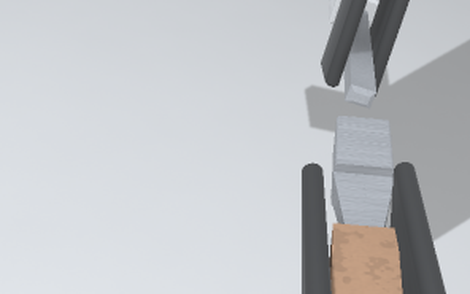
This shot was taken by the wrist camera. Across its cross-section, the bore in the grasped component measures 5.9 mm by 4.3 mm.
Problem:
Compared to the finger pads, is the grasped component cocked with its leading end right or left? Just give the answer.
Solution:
right
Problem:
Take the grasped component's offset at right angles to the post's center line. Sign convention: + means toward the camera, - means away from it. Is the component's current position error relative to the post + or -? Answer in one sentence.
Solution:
The error is -.
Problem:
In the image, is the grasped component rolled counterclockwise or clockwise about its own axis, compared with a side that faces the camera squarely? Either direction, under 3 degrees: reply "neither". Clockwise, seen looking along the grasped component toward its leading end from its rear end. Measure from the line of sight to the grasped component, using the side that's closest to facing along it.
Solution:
clockwise
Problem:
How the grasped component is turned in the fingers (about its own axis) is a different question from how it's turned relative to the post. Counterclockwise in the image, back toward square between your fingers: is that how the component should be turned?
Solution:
Yes
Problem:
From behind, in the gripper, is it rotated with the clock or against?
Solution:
with
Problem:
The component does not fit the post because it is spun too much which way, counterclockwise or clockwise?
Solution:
counterclockwise
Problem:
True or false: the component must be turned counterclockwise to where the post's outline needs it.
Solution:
False
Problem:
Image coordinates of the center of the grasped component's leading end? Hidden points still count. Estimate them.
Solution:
(361, 137)
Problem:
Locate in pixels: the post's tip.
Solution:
(360, 98)
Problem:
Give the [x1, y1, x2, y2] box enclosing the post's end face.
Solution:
[350, 92, 370, 105]
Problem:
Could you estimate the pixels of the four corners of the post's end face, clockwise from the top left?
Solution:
(354, 92), (370, 97), (367, 105), (350, 100)
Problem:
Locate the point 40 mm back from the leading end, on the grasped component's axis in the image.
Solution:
(363, 262)
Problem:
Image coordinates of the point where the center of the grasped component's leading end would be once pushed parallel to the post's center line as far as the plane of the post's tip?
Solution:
(359, 103)
